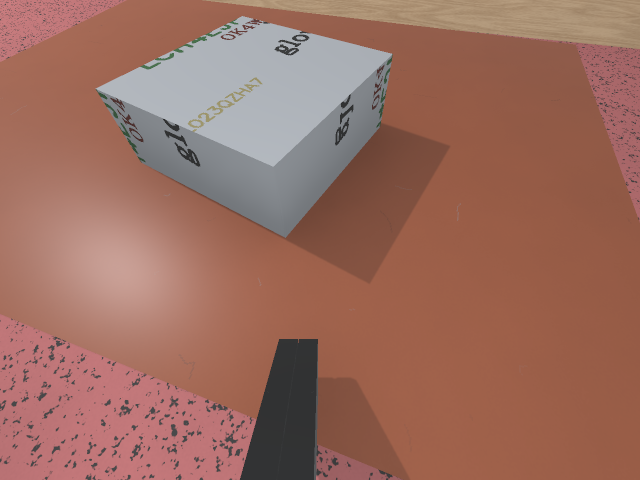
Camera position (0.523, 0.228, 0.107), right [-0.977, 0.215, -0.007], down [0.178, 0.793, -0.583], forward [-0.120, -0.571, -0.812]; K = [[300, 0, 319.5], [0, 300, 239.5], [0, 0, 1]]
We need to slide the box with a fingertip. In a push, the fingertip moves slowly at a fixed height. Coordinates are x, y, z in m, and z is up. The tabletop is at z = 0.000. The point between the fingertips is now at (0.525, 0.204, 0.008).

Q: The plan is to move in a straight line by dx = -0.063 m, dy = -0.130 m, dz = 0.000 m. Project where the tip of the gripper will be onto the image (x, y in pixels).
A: (365, 111)

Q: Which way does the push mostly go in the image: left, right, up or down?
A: up

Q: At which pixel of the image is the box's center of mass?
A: (260, 110)

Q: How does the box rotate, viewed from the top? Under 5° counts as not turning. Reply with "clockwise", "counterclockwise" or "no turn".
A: counterclockwise
